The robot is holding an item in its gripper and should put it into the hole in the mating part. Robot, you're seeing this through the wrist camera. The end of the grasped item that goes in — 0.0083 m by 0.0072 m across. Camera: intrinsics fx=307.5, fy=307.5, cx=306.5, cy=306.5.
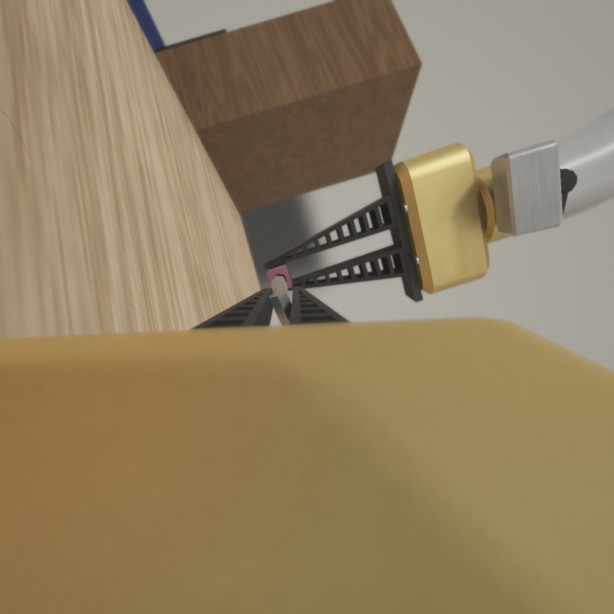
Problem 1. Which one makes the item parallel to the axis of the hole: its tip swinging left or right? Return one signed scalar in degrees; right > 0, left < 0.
3
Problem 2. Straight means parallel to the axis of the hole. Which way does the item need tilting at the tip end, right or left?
Right
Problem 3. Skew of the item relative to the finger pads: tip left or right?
Left
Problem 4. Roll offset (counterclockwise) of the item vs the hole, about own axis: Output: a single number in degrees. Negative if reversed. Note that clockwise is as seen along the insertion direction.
4
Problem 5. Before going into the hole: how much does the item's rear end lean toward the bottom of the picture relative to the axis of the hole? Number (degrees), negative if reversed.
-1
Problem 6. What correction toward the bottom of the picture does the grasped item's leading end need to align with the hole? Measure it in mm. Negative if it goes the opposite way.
1.9
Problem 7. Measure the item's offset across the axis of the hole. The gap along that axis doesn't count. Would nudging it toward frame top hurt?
Yes
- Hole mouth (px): (279, 280)
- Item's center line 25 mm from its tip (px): (279, 290)
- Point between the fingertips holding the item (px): (283, 296)
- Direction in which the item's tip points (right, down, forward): [-0.11, -0.25, 0.96]
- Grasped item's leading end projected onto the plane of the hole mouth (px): (279, 276)
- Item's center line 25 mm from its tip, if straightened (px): (277, 291)
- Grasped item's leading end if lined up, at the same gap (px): (279, 285)
